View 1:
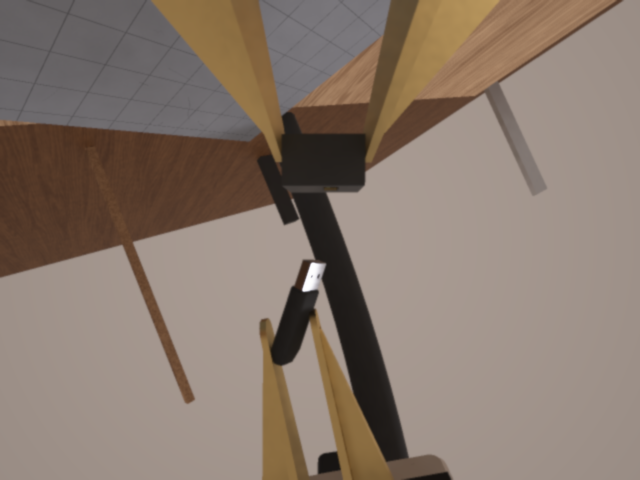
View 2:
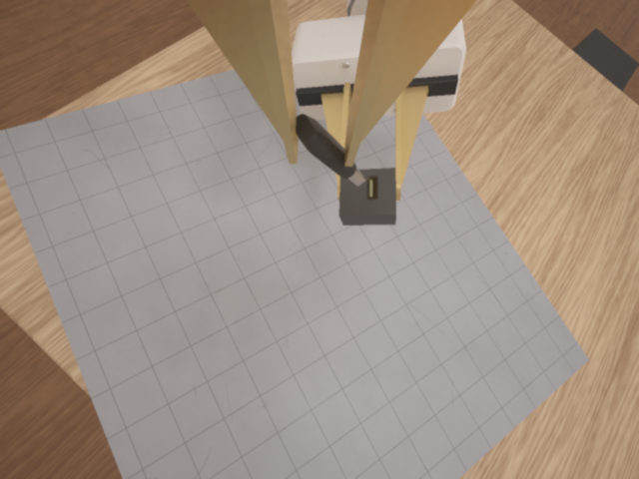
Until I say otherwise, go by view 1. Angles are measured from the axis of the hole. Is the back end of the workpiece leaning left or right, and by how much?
Left, 18°

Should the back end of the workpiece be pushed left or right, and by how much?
Right, 18°

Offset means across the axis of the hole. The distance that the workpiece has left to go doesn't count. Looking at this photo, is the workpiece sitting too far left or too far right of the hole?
It's sitting too far left.

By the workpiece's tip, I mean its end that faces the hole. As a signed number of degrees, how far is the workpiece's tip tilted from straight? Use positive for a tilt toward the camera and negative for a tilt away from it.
+3°

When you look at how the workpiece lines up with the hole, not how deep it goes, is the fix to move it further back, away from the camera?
No

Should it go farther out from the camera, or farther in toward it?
Farther in toward the camera, 5.2 mm.

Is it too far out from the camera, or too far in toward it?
Too far out from the camera, 5.2 mm.
